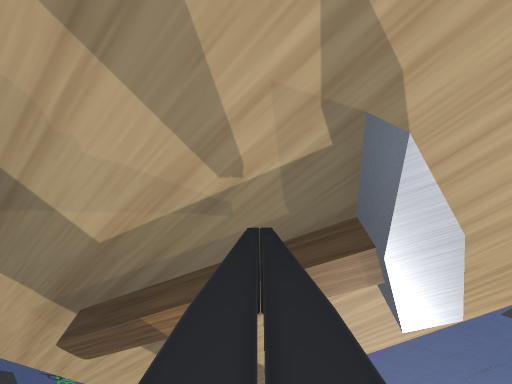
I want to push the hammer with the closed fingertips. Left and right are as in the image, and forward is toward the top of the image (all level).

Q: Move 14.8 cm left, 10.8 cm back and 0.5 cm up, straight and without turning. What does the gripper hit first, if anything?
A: The hammer
